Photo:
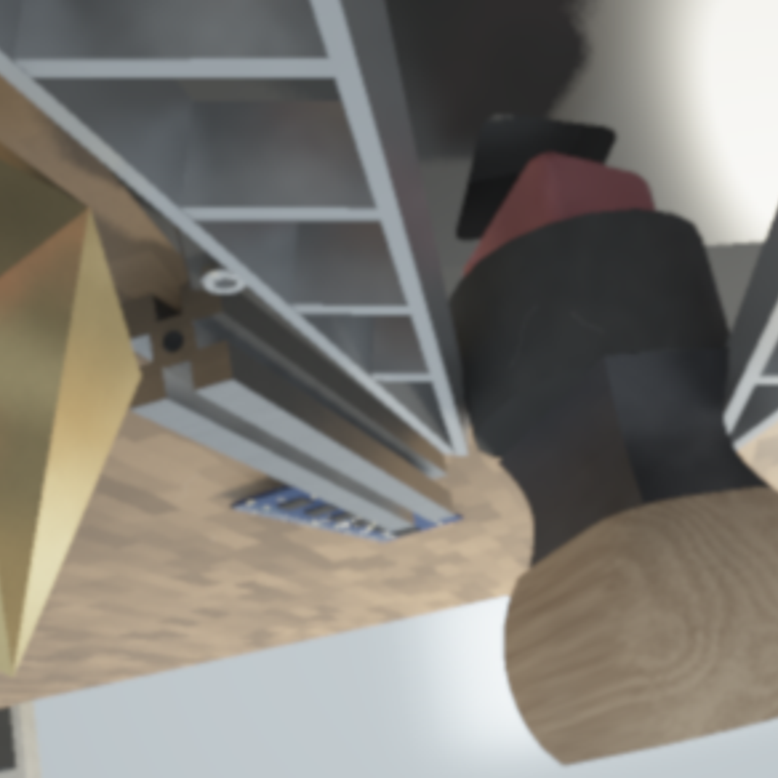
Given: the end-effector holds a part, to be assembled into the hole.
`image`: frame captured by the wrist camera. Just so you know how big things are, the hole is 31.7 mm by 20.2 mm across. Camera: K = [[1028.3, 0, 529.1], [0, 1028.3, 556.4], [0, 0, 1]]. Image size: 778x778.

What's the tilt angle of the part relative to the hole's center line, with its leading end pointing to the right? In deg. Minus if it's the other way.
-2
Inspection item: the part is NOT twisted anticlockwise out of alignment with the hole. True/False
True
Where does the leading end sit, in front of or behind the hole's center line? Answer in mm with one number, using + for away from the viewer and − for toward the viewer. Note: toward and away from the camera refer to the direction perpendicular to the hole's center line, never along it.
-5
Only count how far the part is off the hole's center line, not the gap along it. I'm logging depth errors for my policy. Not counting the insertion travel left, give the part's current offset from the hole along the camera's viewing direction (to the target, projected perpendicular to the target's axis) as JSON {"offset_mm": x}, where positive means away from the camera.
{"offset_mm": -5}
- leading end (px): (555, 219)
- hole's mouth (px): (534, 180)
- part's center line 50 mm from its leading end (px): (646, 566)
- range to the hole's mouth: 15.9 cm
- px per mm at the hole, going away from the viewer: 3.7
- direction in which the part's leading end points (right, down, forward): [-0.23, -0.96, 0.18]
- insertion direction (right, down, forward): [-0.19, -0.96, 0.18]
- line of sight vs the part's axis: 62°
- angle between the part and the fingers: 92°
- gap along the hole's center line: 9 mm
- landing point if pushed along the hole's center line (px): (541, 158)
